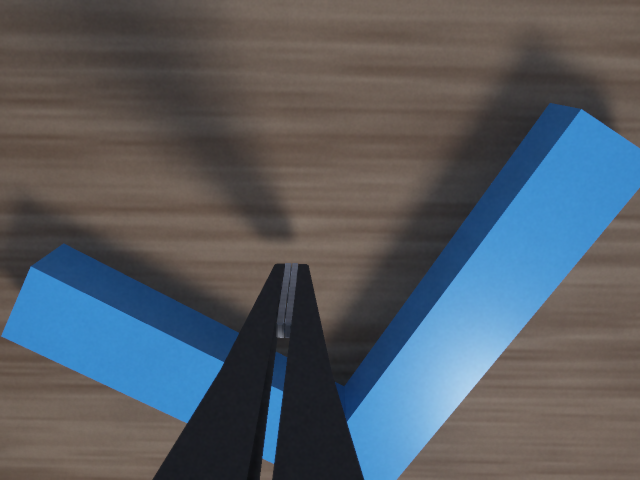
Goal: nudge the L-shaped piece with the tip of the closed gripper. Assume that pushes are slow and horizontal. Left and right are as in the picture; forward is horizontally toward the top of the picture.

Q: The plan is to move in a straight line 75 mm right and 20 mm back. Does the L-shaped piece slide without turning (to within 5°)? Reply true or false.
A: false
